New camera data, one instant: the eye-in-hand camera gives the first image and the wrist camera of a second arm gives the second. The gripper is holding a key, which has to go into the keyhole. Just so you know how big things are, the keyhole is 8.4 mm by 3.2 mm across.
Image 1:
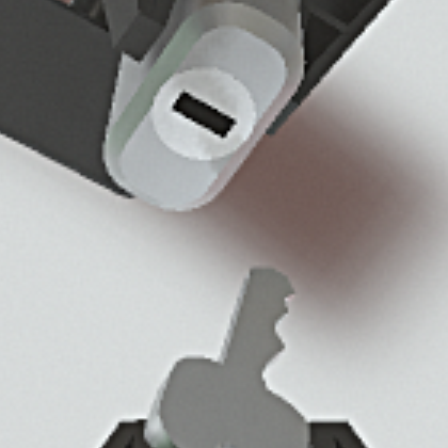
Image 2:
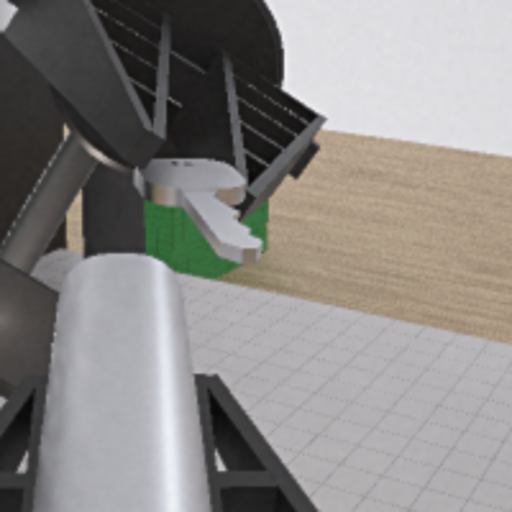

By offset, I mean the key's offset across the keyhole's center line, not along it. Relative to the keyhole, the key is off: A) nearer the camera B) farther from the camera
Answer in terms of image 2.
A

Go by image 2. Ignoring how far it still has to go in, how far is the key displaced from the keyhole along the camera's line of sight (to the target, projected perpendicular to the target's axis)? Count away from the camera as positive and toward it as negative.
-10 mm

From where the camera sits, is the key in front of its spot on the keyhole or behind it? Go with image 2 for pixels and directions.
in front

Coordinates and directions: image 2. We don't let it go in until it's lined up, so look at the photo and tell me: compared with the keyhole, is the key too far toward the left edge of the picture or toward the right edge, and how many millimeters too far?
Toward the right edge, 21 mm

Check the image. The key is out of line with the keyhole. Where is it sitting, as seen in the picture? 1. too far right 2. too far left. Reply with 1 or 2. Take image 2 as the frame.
1

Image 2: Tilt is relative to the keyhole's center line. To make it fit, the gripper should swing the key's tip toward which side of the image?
Left

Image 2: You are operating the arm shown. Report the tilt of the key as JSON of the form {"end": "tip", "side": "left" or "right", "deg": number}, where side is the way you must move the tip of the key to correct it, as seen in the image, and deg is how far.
{"end": "tip", "side": "left", "deg": 10}

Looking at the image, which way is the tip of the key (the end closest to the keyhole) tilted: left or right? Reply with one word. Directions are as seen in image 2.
right
